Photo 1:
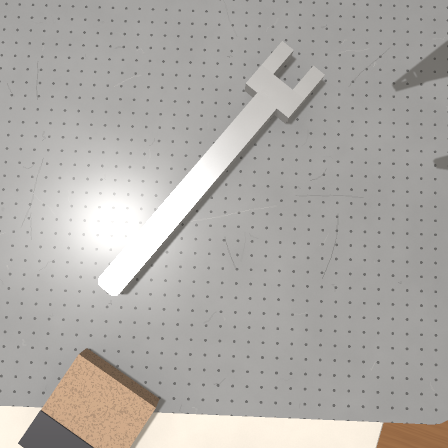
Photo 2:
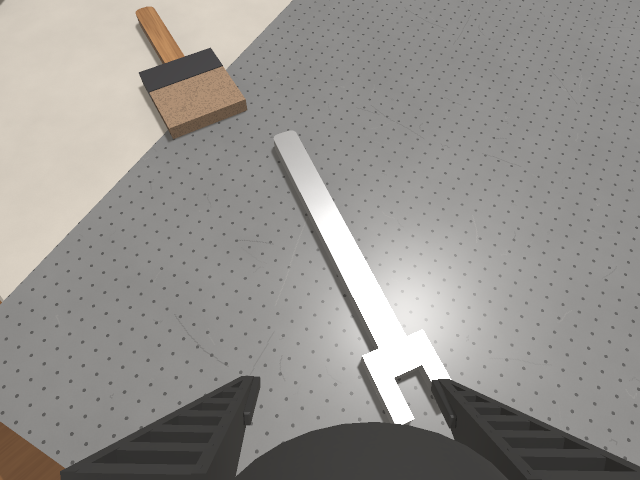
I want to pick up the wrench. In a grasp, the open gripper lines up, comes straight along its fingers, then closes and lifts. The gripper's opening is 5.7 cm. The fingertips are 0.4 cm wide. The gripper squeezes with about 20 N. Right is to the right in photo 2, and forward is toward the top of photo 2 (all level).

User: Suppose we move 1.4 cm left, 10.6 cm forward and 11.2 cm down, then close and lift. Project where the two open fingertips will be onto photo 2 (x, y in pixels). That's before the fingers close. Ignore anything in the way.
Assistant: (267, 255) and (353, 257)

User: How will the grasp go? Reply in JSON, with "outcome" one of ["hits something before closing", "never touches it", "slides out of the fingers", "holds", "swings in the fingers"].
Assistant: {"outcome": "hits something before closing"}

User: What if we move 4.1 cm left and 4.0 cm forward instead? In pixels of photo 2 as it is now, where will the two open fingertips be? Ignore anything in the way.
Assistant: (159, 272) and (310, 275)

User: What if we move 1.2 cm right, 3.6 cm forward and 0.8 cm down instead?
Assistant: (299, 292) and (446, 294)

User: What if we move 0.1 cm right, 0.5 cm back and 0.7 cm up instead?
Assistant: (260, 393) and (441, 396)

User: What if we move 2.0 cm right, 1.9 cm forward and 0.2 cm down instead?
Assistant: (321, 329) and (480, 332)
